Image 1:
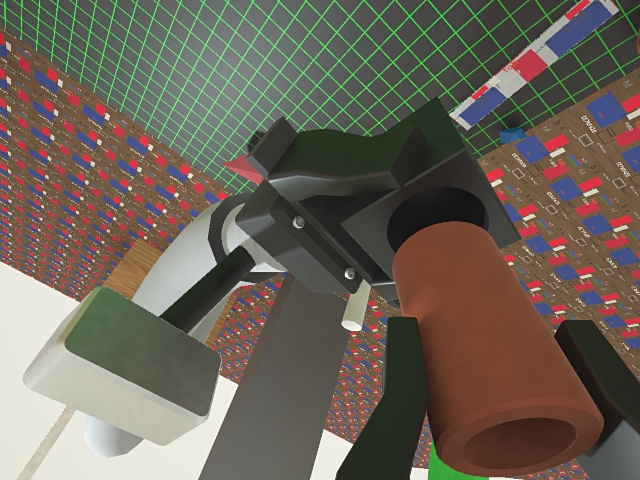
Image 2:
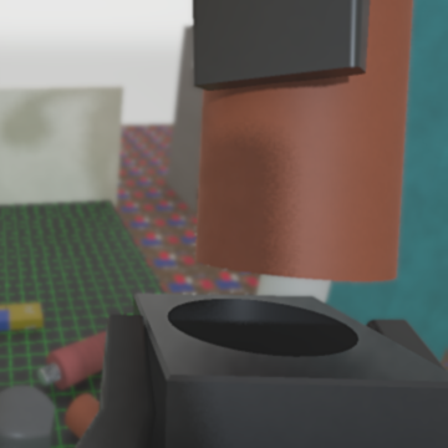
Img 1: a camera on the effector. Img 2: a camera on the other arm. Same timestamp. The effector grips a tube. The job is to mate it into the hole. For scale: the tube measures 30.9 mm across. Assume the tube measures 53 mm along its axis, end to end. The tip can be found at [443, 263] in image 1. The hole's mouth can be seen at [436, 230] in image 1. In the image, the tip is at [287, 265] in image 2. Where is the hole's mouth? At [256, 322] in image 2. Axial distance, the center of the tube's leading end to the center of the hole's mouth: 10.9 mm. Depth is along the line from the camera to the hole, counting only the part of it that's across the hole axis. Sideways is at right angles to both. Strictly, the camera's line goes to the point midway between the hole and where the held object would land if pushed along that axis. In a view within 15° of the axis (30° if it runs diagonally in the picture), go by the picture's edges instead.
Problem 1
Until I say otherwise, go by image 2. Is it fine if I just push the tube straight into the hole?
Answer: Not yet. Tilt the tube's rear end 5° toward the camera, pivoting on its tip. Move the tube 4.6 mm left. Then guide it straight in.
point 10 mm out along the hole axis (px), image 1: [442, 250]
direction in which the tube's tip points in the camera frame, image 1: [-0.02, -0.61, 0.79]
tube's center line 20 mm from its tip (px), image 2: [293, 150]
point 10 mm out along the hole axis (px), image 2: [258, 268]
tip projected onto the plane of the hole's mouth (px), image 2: [284, 326]
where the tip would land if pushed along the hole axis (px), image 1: [437, 241]
